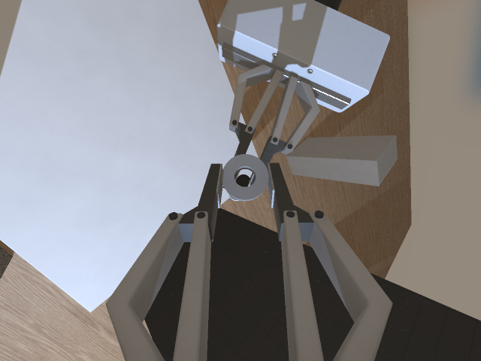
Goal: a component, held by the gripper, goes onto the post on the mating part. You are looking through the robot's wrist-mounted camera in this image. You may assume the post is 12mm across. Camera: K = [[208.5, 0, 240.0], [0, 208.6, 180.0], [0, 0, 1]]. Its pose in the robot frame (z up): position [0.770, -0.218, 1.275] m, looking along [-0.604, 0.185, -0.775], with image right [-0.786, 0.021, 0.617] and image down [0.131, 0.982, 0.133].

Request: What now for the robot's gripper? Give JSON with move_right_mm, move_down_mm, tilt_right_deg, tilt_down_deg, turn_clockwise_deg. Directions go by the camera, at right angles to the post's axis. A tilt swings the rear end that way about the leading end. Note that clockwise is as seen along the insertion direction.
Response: {"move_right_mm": -0.8, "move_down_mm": 1.4, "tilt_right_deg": 7, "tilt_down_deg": 1, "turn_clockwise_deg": 0}

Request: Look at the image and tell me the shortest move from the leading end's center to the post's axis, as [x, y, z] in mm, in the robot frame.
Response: [1.0, 1.3, 0.0]

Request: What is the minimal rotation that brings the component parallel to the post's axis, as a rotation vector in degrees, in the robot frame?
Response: [-2, -6, -1]

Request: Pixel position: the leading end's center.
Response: (245, 178)

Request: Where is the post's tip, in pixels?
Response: (243, 181)

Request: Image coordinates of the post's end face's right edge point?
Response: (248, 181)

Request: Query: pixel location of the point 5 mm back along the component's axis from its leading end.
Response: (245, 177)

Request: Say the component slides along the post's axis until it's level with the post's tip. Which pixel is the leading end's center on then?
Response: (244, 179)
